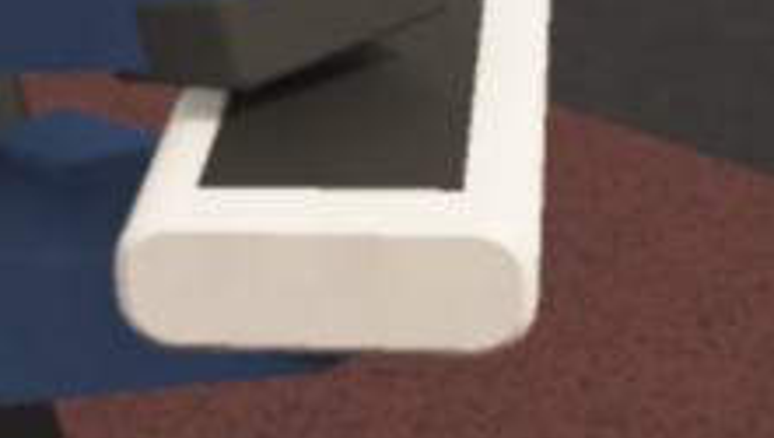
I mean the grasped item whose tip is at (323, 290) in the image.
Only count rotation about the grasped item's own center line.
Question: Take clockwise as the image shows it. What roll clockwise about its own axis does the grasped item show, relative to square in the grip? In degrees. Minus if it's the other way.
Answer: 13
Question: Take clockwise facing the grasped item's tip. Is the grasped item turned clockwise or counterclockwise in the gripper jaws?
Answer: clockwise
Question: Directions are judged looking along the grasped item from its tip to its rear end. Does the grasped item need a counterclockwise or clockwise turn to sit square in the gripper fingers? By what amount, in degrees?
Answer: counterclockwise, 13°
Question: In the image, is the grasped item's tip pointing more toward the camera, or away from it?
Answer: toward
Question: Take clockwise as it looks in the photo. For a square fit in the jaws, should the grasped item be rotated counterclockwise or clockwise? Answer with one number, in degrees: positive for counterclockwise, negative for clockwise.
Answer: 13
